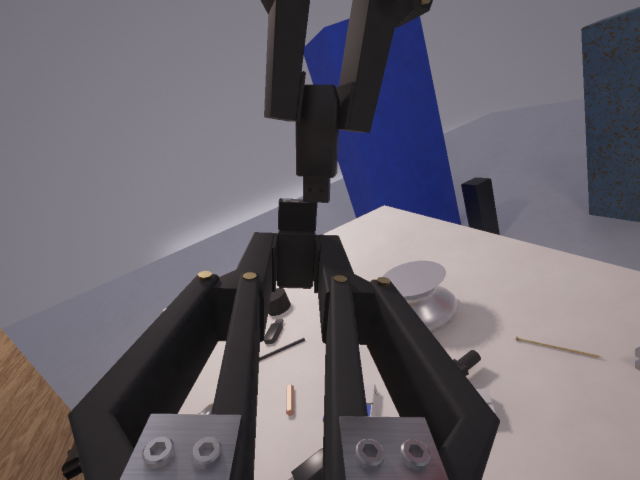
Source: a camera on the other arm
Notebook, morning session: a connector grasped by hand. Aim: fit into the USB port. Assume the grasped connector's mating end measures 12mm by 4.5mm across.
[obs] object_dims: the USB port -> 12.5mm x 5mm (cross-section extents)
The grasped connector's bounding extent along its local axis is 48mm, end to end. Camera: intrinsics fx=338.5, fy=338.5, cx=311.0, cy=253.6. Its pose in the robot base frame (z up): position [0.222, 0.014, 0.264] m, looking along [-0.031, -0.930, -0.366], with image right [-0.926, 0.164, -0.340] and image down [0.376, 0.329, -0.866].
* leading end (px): (316, 201)
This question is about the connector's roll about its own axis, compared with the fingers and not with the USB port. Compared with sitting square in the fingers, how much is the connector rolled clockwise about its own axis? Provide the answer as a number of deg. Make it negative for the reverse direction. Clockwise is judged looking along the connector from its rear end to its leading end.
25
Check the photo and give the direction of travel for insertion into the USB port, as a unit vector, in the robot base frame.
[0.39, 0.00, -0.92]
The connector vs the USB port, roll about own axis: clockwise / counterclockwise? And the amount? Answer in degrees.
clockwise, 13 degrees
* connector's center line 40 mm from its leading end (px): (317, 107)
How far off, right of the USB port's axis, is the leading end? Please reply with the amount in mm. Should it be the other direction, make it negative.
9
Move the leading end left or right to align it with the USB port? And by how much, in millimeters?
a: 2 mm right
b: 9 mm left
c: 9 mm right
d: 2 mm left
b
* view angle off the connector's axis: 75 degrees
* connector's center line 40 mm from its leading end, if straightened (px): (321, 107)
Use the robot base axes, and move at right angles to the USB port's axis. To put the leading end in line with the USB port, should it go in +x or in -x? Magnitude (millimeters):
+x, 8 mm
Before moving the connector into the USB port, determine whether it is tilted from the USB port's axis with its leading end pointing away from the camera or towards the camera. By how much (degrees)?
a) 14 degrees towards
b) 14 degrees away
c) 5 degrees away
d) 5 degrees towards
c
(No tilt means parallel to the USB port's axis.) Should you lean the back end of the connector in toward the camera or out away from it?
away
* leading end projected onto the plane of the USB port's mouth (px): (316, 202)
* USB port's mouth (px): (298, 200)
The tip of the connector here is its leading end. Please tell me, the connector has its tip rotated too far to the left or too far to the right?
Too far to the right.
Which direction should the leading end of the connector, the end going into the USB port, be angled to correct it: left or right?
left
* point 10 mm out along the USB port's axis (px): (298, 179)
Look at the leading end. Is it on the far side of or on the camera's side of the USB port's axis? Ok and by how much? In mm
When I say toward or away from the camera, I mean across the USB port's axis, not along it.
Can't tell exactly from this view: probably between 7 mm to the camera's side and 4 mm to the far side. A closer look or another angle would help.
